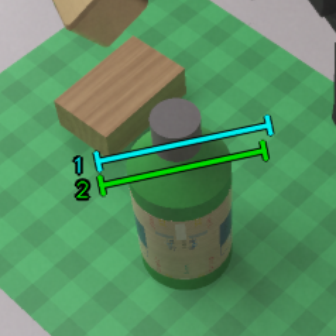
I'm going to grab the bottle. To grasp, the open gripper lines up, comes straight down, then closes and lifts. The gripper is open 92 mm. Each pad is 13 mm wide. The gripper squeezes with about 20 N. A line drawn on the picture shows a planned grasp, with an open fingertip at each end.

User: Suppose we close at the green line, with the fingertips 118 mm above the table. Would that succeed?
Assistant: No.
